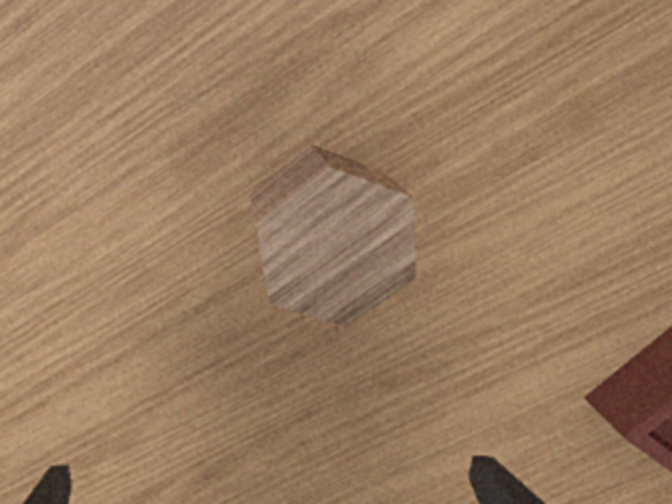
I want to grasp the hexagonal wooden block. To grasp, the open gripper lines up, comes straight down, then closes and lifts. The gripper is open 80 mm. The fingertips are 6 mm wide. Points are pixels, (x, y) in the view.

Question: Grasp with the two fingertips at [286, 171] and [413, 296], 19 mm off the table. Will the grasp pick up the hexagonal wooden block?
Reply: Yes
